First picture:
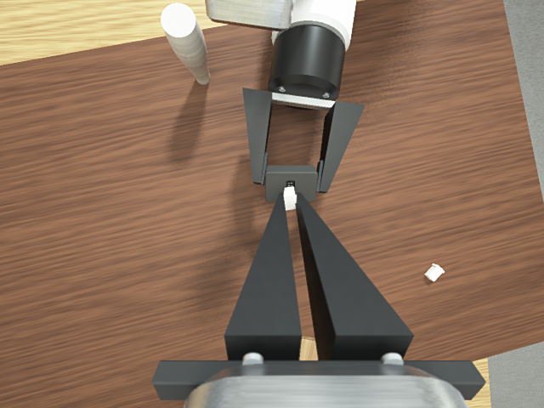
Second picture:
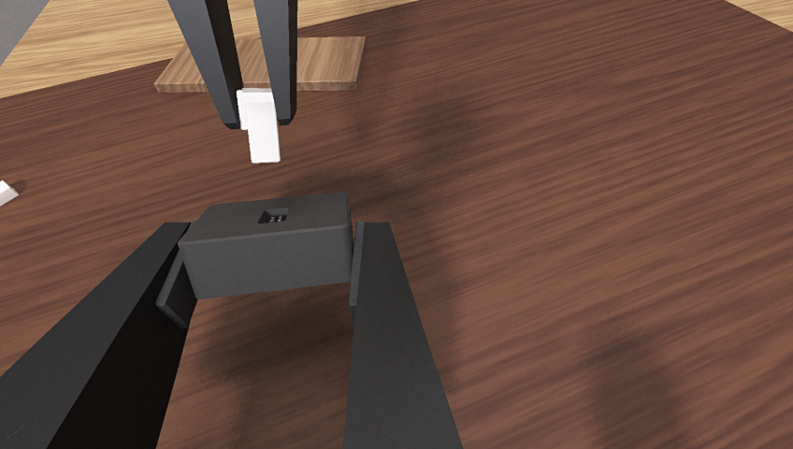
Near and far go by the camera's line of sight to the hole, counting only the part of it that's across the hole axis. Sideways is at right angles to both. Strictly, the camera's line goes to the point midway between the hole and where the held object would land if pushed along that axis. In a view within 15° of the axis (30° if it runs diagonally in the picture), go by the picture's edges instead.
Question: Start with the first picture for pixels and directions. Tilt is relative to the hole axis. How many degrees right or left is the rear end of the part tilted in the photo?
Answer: 6° left.
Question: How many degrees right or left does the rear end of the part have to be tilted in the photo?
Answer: 6° right.
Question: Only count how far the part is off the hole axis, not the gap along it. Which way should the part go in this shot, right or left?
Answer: It should go right.
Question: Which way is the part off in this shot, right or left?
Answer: It's off to the left.
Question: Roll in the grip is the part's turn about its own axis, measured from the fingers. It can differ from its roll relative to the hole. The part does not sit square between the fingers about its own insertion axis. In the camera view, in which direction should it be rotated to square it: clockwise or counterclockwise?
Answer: Clockwise
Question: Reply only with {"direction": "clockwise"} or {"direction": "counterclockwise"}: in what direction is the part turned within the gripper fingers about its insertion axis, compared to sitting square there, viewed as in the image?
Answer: {"direction": "counterclockwise"}
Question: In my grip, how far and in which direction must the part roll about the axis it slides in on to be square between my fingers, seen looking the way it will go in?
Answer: 13° clockwise
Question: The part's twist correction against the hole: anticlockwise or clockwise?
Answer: The twist correction is clockwise.
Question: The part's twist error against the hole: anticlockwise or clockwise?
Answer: The twist error is anticlockwise.
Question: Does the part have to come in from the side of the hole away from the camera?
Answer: No
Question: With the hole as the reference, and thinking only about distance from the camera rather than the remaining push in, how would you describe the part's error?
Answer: Closer to the camera than the target
